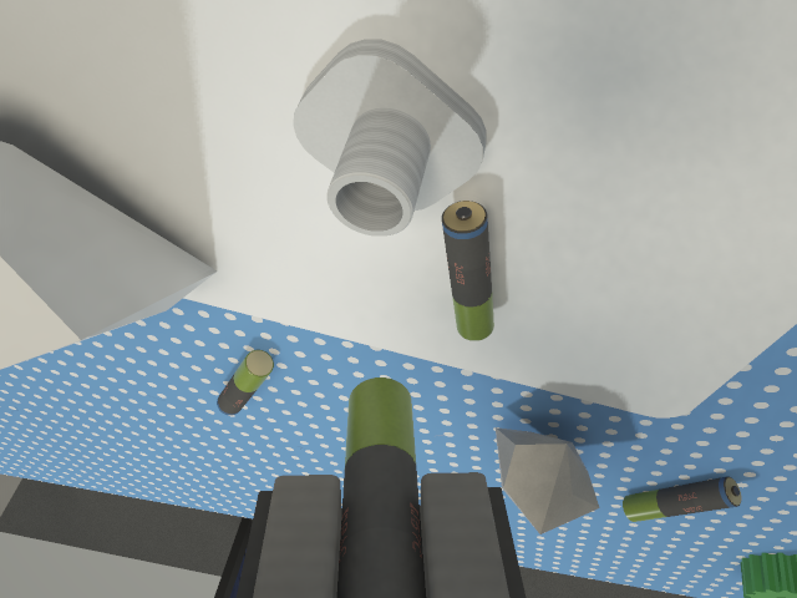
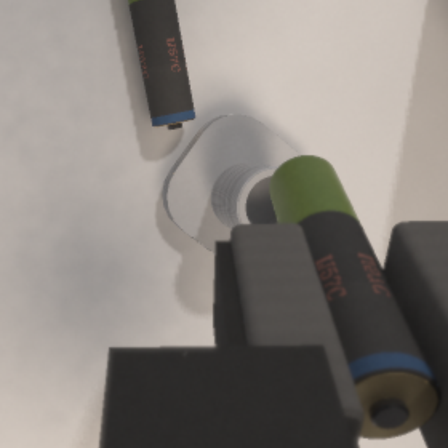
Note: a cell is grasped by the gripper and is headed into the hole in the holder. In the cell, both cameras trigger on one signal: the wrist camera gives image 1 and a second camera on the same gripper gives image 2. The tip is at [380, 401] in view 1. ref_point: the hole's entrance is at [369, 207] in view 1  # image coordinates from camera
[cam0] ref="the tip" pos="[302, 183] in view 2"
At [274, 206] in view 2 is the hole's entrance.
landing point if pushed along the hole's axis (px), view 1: [419, 244]
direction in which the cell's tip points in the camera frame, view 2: [0.02, -0.57, 0.82]
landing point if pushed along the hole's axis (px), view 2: [229, 170]

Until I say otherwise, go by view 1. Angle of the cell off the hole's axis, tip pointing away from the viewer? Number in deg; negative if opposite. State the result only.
27

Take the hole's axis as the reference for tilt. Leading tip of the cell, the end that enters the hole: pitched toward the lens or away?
Away
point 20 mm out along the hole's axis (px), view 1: [342, 290]
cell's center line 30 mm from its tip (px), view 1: [381, 552]
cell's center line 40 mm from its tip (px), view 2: [375, 377]

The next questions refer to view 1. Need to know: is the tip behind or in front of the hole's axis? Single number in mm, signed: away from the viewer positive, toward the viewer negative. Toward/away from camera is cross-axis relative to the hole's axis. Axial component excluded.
6.2

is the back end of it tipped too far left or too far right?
right
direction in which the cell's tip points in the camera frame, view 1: [-0.03, -0.49, 0.87]
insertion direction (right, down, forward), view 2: [-0.20, -0.16, 0.97]

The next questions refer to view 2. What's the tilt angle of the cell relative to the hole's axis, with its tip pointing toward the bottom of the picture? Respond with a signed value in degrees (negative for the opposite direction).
-27
